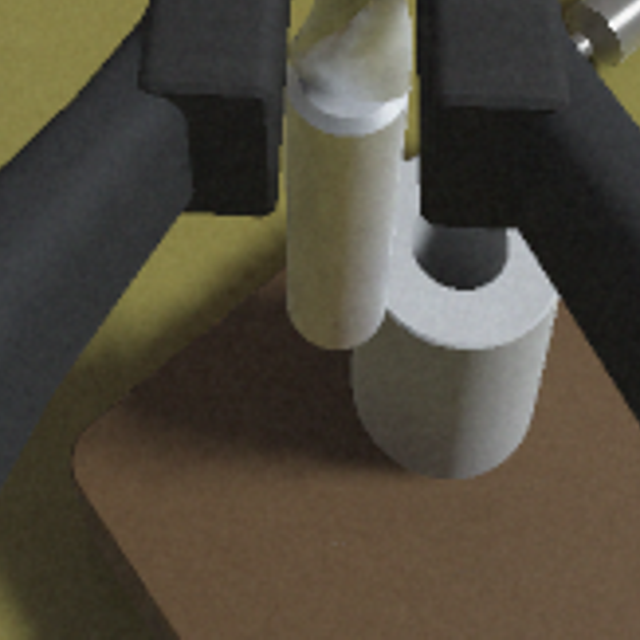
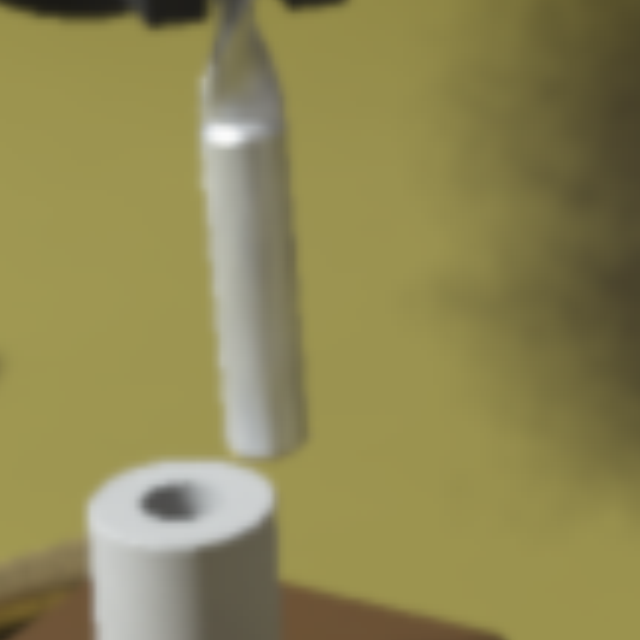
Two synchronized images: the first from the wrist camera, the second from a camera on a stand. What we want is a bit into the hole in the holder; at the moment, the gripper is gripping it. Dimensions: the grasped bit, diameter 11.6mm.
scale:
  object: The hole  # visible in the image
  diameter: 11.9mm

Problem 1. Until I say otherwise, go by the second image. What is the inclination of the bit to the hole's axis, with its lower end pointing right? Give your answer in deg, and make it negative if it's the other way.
2

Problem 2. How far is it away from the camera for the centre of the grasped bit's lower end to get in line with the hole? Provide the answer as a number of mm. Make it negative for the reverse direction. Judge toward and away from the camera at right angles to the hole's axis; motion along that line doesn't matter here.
-12.2

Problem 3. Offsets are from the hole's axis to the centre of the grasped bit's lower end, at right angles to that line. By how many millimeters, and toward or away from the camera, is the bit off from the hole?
12.2 mm away from the camera.

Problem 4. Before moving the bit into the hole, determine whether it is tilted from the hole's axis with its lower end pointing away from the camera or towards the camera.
Towards
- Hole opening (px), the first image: (459, 242)
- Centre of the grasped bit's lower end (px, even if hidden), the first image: (335, 302)
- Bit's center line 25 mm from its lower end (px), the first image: (341, 197)
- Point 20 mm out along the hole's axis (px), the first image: (471, 152)
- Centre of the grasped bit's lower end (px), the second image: (269, 445)
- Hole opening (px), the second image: (182, 501)
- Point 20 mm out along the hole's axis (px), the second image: (174, 367)
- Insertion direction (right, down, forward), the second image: [0.01, 0.94, 0.34]
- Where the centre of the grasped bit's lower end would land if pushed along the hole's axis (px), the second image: (269, 455)
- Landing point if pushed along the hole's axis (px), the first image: (335, 309)

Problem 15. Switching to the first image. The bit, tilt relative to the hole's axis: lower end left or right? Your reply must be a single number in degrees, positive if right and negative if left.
-1

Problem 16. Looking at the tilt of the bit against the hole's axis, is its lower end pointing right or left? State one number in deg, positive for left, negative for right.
1
